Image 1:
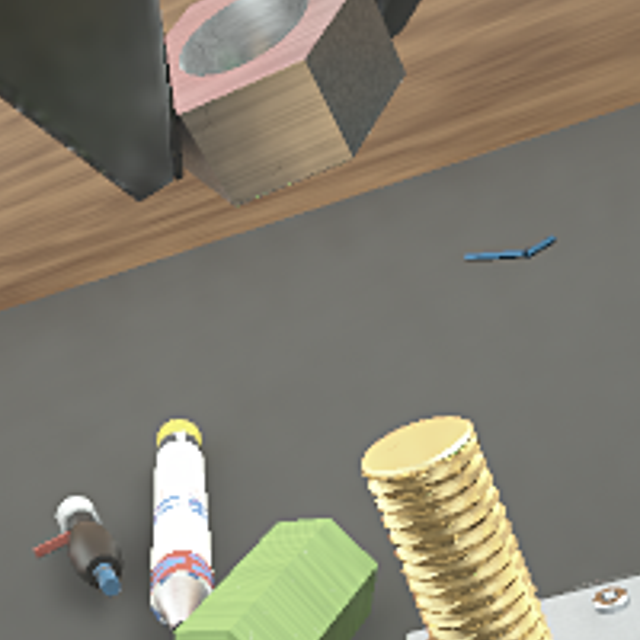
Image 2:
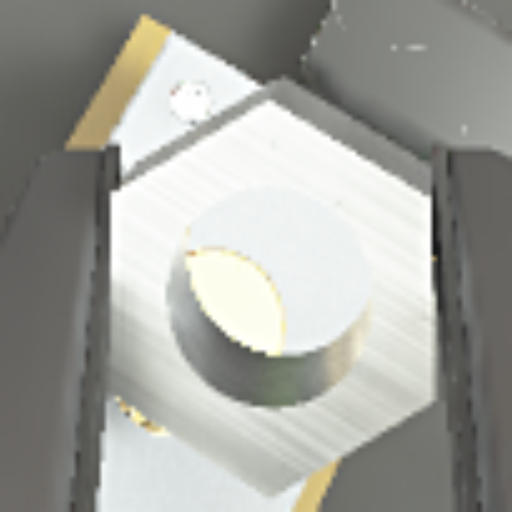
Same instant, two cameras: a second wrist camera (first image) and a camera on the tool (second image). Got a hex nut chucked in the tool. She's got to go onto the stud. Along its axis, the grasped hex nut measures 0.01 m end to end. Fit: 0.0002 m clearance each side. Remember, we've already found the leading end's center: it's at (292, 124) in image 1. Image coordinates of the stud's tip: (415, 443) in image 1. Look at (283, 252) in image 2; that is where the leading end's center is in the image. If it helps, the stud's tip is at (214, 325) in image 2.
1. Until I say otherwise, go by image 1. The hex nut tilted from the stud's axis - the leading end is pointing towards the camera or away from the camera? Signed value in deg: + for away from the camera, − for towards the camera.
+24

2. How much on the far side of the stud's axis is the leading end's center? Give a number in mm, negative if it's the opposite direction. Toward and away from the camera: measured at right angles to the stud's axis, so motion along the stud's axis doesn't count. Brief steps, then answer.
Leading end at (292, 124), stud at (415, 443)
Gap along the axis ≈ 32.7 mm
Pushed straight on, it lands at (415, 438)
Its miss has a component of 3.7 px away from the camera
Scale that way ≈ 3.6 px/mm
Offset = 3.7 / 3.6 = 1.0 mm
So: +1.0

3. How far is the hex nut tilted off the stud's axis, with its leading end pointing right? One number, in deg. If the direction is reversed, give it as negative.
+6
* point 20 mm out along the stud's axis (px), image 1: (341, 255)
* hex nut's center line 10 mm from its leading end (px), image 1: (243, 31)
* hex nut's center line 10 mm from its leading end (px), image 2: (270, 295)
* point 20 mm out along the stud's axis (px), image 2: (248, 293)
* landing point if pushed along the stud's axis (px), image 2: (220, 312)
